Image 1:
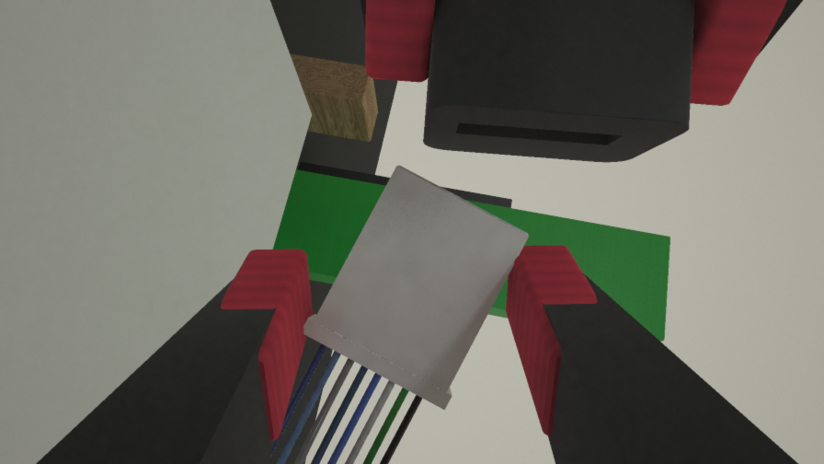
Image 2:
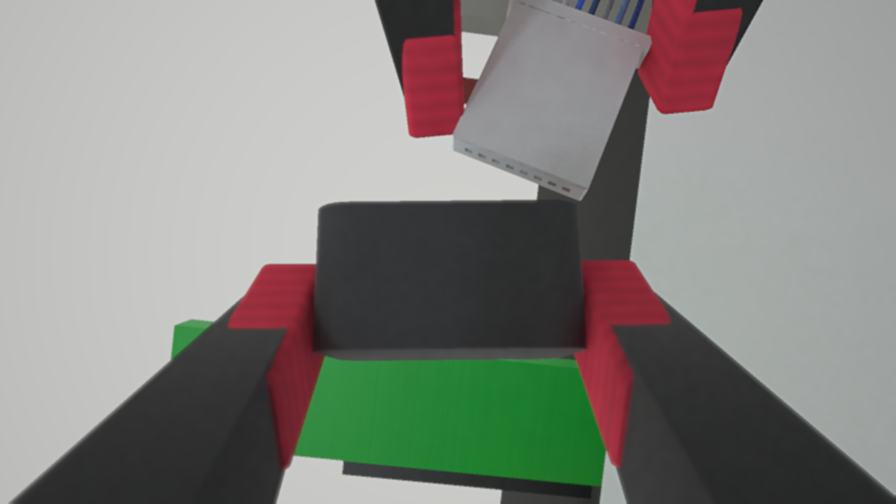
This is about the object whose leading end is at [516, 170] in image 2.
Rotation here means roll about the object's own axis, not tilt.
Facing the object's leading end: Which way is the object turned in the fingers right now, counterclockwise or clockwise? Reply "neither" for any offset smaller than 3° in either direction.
neither
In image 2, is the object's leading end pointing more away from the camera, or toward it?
Toward
